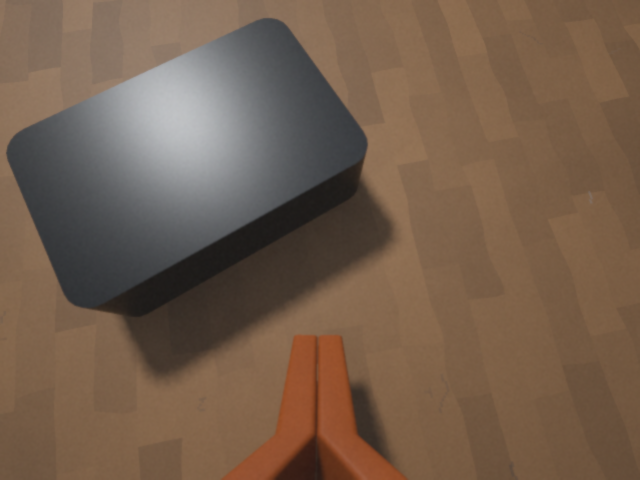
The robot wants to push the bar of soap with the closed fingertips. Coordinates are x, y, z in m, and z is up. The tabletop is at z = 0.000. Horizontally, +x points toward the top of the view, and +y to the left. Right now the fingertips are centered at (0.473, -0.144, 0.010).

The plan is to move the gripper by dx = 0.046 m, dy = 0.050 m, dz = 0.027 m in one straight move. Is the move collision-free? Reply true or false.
false

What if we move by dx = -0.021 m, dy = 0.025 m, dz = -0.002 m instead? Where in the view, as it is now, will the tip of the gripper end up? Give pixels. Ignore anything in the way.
(222, 450)

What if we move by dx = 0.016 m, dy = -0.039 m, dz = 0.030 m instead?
(508, 287)
